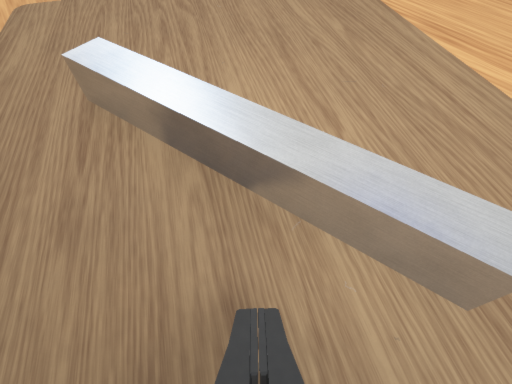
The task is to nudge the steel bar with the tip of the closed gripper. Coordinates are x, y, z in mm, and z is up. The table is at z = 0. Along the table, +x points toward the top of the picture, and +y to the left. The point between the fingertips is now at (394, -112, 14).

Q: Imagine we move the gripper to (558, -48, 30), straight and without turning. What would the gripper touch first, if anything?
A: The steel bar
